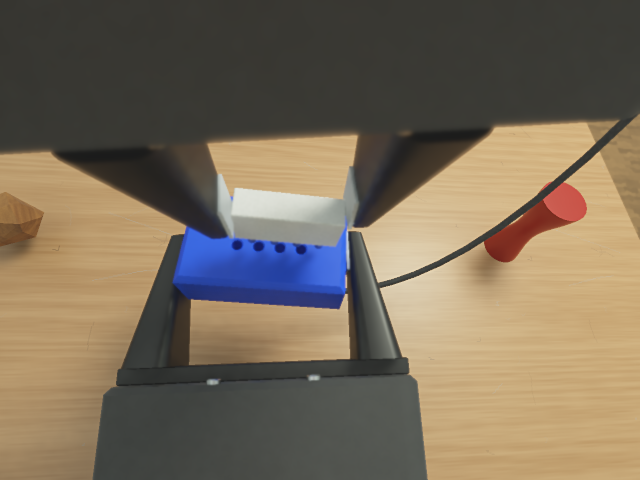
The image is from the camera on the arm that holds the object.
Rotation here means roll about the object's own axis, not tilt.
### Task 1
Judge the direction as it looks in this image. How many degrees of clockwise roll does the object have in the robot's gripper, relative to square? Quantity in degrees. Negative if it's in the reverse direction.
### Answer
8
